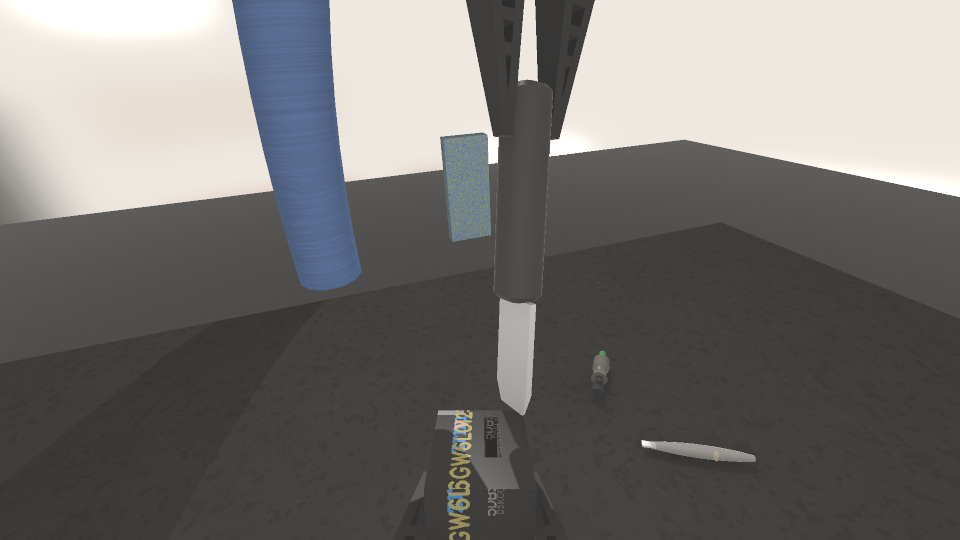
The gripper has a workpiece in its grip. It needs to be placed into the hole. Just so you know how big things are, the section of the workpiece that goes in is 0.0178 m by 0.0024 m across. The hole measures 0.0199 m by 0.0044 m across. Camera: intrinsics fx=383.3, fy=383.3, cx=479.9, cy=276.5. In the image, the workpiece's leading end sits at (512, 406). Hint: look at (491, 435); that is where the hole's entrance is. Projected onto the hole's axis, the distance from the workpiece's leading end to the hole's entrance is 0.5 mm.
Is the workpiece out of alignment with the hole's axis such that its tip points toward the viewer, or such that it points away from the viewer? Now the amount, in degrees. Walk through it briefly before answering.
If it were straight, the workpiece would be seen about 57° from end-on
It's seen about 61° from end-on
Its rear end leans 61 - 57 = 4° away from the viewer, so its tip points toward the viewer
Answer: 4° toward
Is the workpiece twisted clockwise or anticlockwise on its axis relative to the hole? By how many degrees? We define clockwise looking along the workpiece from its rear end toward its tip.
31° anticlockwise
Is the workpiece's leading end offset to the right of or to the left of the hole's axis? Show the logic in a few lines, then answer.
Tip at (512, 406), hole at (491, 435)
Gap along the axis ≈ 0.5 mm
Pushed straight in, it lands at (512, 407)
Its miss has a component of 19.9 px to the right
Scale that way ≈ 2.88 px/mm
Offset = 19.9 / 2.88 = 6.9 mm
Answer: right
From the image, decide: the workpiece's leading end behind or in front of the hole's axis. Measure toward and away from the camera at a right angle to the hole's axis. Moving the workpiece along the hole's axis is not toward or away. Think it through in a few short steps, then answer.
Tip at (512, 406), hole at (491, 435)
Gap along the axis ≈ 0.5 mm
Pushed straight in, it lands at (512, 407)
Its miss has a component of 28.6 px away from the viewer
Scale that way ≈ 1.75 px/mm
Offset = 28.6 / 1.75 = 16.3 mm
Answer: behind
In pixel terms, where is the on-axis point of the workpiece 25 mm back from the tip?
(515, 341)
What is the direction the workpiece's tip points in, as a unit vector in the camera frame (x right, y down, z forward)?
[-0.03, 0.98, 0.18]
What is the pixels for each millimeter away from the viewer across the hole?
2.0
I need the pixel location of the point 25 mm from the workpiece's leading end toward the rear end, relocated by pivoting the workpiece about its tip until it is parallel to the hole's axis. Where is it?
(513, 343)
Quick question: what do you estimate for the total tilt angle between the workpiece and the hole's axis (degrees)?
4
